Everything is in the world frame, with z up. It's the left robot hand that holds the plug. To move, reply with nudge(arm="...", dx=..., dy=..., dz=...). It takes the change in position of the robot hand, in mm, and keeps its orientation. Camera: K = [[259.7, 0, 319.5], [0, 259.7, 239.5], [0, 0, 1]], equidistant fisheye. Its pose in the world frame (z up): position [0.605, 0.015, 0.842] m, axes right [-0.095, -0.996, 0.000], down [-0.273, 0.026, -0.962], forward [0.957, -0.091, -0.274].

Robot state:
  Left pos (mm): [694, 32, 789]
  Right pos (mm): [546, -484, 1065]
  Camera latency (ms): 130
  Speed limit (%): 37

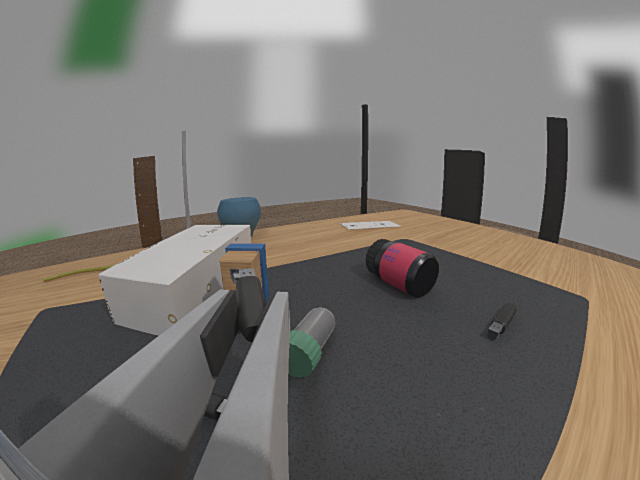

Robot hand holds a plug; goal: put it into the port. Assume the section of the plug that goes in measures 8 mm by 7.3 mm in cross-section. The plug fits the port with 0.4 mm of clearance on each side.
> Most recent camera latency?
130 ms

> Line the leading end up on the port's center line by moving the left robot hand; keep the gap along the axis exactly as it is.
nudge(arm="left", dx=1, dy=8, dz=-5)
